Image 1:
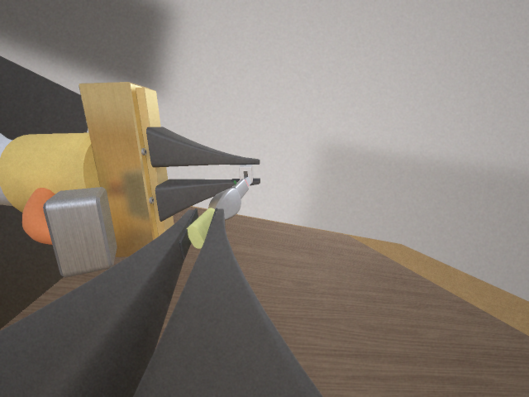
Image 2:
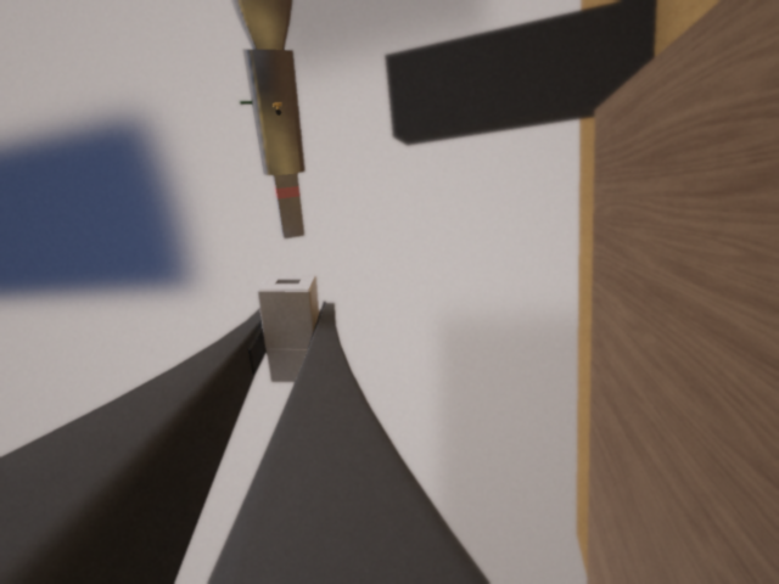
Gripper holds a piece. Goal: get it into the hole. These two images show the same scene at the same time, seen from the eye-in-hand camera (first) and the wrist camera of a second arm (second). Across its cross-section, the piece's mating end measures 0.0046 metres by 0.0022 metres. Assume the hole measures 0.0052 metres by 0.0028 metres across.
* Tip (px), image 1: (248, 180)
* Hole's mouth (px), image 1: (245, 175)
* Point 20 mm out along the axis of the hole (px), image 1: (243, 181)
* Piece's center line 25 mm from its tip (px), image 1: (239, 190)
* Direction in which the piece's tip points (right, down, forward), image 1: [0.14, -0.28, 0.95]
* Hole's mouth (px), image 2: (287, 281)
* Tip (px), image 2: (293, 235)
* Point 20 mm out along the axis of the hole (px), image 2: (277, 187)
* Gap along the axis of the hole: 10 mm
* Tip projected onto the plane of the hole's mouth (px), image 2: (297, 277)
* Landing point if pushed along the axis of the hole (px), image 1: (249, 177)
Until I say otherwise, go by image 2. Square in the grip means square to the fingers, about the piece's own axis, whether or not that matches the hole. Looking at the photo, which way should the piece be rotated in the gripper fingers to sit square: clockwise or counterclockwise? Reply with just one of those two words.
clockwise
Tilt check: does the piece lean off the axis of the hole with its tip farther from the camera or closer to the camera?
Farther
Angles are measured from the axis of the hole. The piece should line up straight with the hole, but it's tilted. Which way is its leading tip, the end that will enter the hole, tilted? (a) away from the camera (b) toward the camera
a
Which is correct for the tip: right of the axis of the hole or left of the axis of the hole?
Right
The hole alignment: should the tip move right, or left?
Left
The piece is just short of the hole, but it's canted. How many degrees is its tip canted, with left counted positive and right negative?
-2°
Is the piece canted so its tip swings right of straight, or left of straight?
Right
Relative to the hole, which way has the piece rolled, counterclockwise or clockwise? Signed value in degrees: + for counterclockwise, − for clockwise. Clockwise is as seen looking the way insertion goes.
+24
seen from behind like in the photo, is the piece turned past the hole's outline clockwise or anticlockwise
anticlockwise
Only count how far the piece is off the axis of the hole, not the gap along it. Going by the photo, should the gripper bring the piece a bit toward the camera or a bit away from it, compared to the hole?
A bit toward the camera, 2 mm.
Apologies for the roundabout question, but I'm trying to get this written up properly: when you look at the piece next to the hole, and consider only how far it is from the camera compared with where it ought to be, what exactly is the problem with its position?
It's too far from the camera
